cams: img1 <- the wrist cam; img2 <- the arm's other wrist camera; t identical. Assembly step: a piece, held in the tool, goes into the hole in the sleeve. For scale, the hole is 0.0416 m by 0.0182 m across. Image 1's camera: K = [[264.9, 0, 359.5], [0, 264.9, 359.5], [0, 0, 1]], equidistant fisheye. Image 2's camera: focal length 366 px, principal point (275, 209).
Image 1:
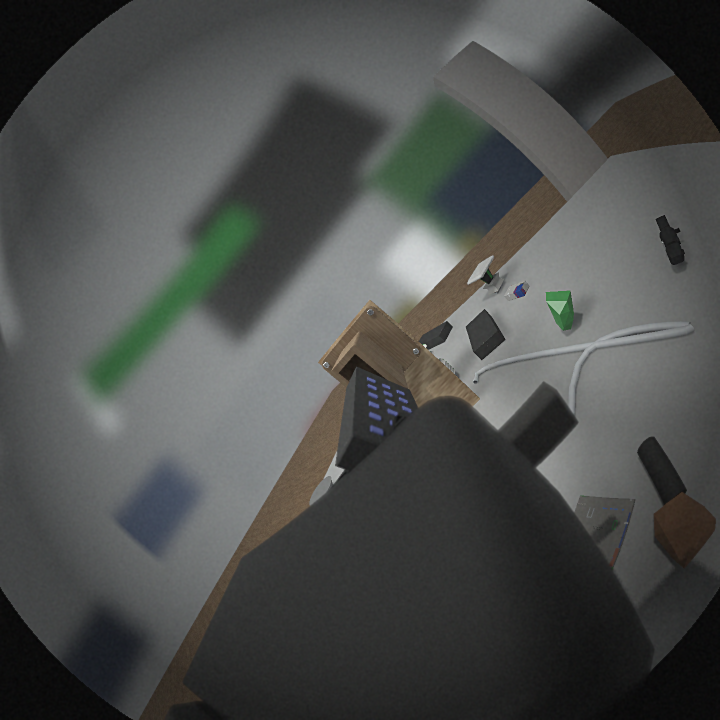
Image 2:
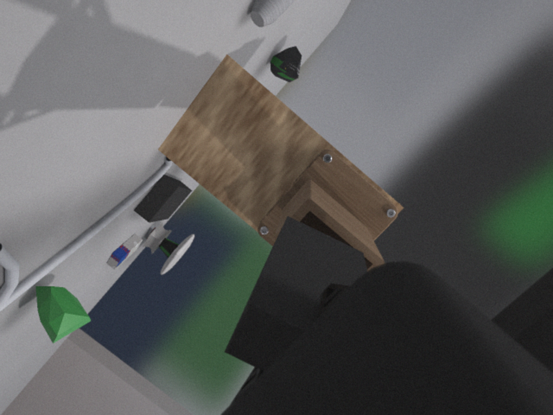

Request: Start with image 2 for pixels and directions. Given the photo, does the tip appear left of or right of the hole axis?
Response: left
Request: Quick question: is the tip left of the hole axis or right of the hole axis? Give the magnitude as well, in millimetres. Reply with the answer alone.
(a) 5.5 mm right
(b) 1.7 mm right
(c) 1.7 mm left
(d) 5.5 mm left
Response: d
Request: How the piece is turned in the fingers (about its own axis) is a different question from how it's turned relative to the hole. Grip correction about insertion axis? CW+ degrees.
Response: +15°
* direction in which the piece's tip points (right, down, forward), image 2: [0.15, -0.25, 0.96]
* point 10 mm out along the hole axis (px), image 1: (369, 387)
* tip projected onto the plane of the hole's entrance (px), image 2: (317, 245)
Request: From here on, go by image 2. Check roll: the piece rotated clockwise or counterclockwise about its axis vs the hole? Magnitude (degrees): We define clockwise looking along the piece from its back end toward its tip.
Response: 15° counterclockwise
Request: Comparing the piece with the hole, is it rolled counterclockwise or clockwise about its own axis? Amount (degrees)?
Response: 15° counterclockwise
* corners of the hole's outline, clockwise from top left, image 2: (309, 210), (373, 264), (347, 288), (285, 237)
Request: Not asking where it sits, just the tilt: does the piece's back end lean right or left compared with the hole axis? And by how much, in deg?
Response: 3° left
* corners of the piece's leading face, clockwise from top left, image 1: (356, 367), (408, 389), (398, 408), (347, 387)
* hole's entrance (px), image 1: (369, 382)
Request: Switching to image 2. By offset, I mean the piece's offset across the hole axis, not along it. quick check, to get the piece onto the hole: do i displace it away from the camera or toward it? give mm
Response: away from the camera, 3.4 mm
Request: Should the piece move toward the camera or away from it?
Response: away
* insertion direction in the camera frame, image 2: [0.10, -0.24, 0.97]
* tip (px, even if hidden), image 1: (378, 388)
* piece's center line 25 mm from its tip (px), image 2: (315, 269)
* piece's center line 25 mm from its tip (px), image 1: (380, 403)
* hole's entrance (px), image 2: (329, 250)
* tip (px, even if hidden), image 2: (317, 248)
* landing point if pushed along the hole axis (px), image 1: (378, 386)
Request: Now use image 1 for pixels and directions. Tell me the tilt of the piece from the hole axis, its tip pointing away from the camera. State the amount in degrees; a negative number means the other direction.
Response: 1
